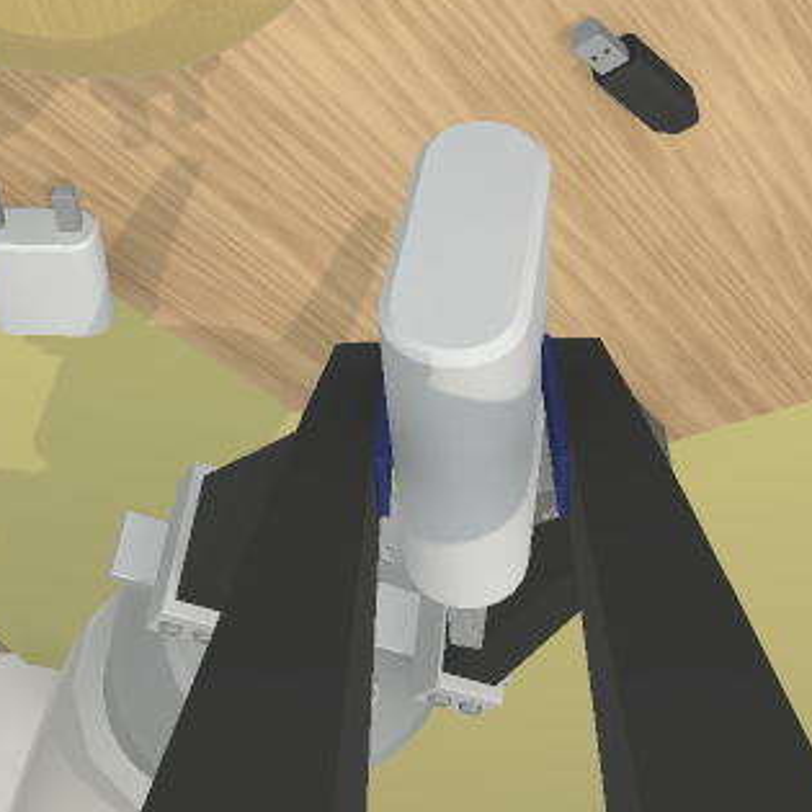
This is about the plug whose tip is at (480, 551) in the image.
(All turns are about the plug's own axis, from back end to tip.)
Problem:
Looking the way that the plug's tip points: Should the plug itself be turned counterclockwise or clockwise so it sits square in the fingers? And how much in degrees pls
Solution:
counterclockwise, 10 deg
